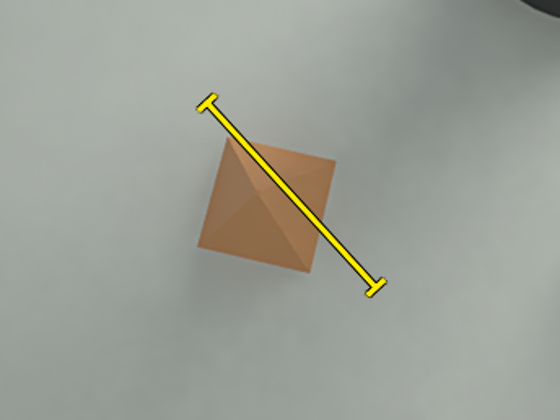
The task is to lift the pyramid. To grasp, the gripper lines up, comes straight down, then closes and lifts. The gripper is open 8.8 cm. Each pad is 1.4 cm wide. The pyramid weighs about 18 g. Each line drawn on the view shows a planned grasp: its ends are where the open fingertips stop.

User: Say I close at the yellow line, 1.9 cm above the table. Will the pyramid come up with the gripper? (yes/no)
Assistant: no
